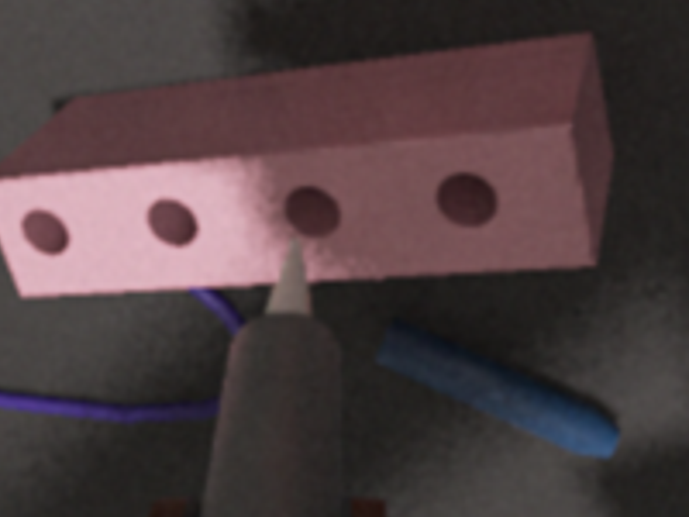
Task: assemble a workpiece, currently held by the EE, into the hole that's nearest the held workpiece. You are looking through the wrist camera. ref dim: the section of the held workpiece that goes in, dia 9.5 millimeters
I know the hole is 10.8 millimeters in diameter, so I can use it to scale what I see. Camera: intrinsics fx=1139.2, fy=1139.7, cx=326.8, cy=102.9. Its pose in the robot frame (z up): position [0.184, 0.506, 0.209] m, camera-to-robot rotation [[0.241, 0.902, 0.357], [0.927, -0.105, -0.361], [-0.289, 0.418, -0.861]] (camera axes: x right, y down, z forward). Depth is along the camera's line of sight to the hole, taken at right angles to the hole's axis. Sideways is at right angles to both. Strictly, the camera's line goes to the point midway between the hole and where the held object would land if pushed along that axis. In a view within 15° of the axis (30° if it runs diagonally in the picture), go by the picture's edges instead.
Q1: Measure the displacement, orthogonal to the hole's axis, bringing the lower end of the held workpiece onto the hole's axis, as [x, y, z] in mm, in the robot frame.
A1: [-0.5, 0.1, 0.0]
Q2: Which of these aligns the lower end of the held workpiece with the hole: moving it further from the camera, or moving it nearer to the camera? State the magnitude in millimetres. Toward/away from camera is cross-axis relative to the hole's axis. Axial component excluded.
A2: 0.5 mm nearer
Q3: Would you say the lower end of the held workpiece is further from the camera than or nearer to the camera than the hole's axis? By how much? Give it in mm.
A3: 0.5 mm further
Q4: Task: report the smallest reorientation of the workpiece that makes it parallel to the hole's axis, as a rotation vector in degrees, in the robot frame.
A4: [17, 2, 0]
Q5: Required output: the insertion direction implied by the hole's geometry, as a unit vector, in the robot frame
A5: [0.00, 0.00, -1.00]
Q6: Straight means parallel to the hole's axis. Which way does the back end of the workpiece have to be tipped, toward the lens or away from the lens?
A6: Away from the lens
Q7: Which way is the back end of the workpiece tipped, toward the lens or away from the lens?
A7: Toward the lens
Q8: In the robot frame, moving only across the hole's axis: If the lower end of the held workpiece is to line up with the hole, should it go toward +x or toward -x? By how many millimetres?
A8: 0.5 mm -x
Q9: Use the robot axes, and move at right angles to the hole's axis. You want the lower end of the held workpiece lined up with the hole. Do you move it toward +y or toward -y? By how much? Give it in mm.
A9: 0.1 mm +y
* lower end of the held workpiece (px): [295, 242]
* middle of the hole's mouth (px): [312, 212]
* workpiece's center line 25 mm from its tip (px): [289, 317]
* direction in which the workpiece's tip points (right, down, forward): [0.01, -0.33, 0.94]
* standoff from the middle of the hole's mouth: 9.6 mm
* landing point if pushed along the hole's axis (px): [312, 214]
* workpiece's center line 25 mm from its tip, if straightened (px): [244, 328]
